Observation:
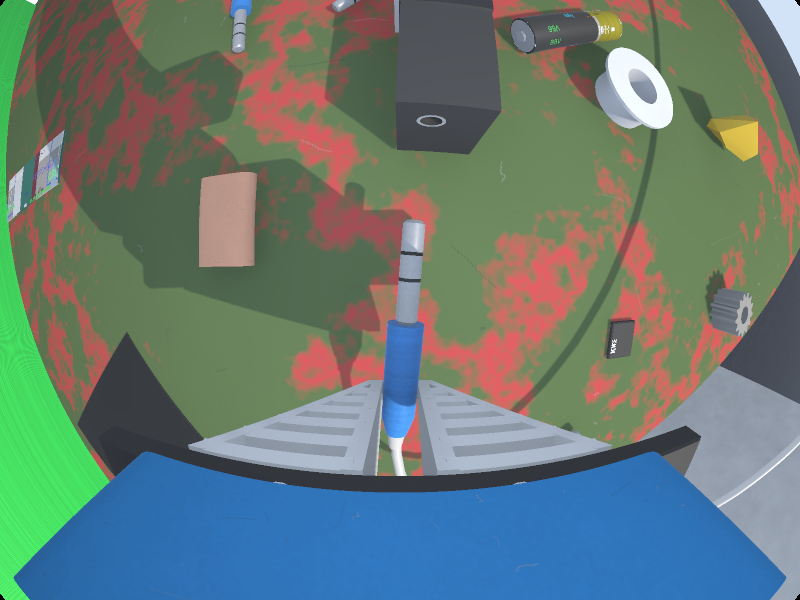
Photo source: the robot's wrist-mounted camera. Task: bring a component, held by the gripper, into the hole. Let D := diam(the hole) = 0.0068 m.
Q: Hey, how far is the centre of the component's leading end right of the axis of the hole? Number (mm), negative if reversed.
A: -4.1

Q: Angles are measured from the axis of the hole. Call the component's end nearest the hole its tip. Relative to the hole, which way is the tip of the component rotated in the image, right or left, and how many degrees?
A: Right, 3 degrees

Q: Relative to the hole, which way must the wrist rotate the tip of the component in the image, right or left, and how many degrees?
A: Left, 3 degrees

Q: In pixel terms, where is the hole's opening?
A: (431, 121)

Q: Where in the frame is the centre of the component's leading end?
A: (414, 220)

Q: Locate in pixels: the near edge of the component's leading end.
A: (414, 219)

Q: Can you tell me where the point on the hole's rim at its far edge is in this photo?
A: (431, 125)

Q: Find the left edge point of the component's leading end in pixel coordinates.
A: (406, 220)

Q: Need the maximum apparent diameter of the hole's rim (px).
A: 23 px

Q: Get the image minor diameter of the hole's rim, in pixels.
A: 9 px

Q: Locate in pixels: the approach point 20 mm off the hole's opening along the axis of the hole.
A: (430, 183)

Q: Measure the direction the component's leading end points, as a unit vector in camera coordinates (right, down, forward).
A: [0.08, -0.98, -0.16]

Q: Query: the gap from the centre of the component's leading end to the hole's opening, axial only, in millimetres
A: 30.9 mm

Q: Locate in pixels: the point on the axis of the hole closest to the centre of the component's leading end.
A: (429, 221)

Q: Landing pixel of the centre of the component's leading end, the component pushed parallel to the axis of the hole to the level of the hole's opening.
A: (417, 120)
